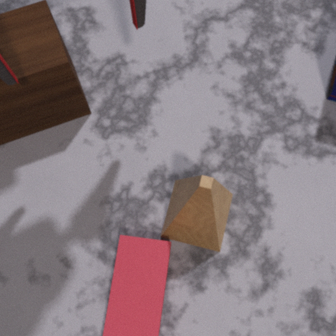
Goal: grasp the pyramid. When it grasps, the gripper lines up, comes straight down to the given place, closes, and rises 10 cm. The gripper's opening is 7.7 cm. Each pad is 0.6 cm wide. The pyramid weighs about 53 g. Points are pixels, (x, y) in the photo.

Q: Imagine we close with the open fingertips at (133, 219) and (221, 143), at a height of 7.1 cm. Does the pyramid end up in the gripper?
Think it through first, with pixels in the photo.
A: Way in: clear.
Between the pads: nothing. They close 0.2 cm to the side of it.
Answer: No.
